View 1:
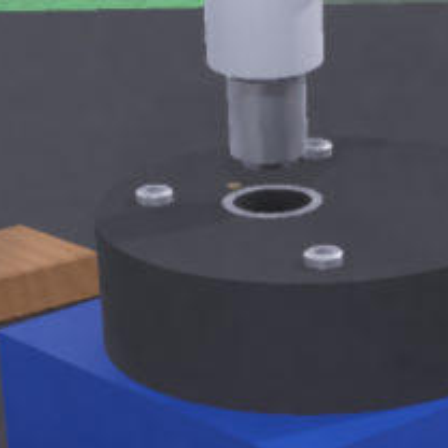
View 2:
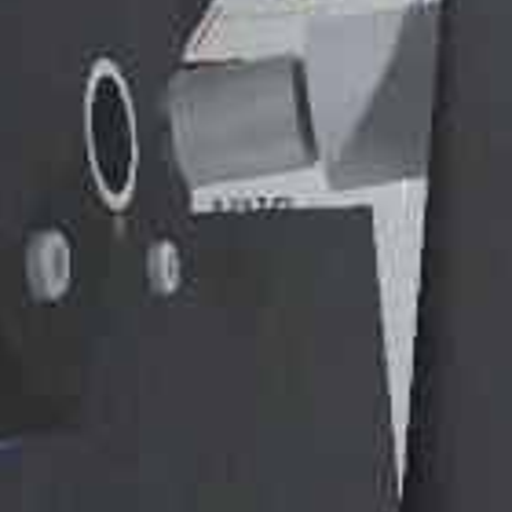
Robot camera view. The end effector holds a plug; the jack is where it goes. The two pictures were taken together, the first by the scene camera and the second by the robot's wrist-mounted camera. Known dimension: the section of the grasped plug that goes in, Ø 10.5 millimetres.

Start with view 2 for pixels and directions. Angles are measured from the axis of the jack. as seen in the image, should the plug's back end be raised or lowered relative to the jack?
it should be lowered.
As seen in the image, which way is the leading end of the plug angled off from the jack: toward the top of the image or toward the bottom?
bottom
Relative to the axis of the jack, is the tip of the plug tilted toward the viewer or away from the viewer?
toward
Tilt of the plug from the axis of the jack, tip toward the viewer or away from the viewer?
toward
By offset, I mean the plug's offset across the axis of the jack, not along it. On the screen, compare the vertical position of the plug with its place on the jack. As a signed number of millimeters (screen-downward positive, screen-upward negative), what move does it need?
-0.6 mm
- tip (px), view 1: (269, 160)
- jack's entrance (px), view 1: (272, 201)
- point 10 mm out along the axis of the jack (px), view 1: (269, 129)
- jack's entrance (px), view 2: (111, 133)
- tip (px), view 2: (169, 132)
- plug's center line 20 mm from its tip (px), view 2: (387, 95)
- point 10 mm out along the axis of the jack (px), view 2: (219, 119)
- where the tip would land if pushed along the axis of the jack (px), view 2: (111, 140)
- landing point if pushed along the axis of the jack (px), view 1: (270, 199)
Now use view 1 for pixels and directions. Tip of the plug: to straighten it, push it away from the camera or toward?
Toward
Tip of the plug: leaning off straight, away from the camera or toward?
Away
